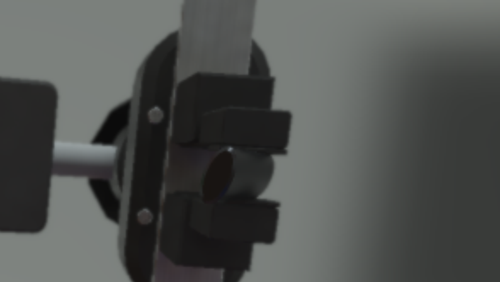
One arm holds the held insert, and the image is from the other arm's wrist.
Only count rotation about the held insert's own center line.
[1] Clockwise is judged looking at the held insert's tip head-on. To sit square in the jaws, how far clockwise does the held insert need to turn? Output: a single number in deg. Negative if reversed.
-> -17

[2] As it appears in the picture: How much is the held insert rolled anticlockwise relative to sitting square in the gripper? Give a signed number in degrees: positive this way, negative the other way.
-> -17

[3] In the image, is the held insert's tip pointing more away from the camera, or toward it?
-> toward

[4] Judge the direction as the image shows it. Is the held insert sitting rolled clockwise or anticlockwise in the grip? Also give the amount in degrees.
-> clockwise, 17 deg

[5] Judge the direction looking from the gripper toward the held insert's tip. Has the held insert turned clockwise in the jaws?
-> no
